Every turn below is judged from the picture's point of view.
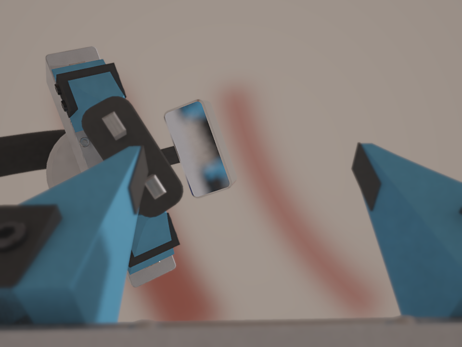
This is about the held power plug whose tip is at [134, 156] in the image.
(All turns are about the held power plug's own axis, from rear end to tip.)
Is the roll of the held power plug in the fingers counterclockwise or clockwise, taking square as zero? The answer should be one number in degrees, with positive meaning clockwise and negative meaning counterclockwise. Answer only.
-13
